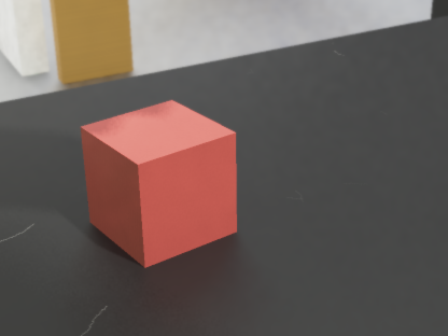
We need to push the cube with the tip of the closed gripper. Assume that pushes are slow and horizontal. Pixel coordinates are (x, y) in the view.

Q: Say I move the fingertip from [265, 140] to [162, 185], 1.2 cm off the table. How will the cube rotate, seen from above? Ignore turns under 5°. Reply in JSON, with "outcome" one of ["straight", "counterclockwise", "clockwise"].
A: {"outcome": "counterclockwise"}
